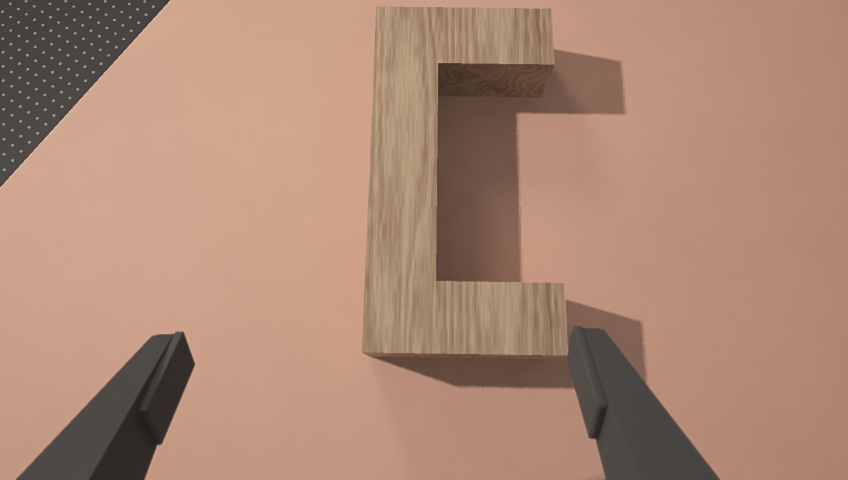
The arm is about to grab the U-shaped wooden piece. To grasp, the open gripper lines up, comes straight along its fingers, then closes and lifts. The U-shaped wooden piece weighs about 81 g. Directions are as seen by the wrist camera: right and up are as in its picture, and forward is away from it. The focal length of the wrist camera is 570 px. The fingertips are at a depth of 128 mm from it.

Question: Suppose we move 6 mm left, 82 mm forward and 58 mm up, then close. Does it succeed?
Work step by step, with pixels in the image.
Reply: Open fingertips: (265, 148) and (495, 145)
Their height above the table: 22 mm
Way in: clear.
The fingers overlap it by 11 mm from their tips.
Width at the pads: 24 mm
Once gripped, the pads press on it head-on.
Weight: about 81 g
Center of mass: (440, 178)
The pads can hold that.
Answer: Yes.

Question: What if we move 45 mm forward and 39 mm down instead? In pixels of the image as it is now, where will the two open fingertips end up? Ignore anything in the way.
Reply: (251, 446) and (531, 442)

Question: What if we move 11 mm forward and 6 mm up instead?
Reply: (208, 314) and (557, 309)

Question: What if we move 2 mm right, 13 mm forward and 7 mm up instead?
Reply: (219, 309) and (563, 305)

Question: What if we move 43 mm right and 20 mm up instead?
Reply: (384, 258) and (762, 253)
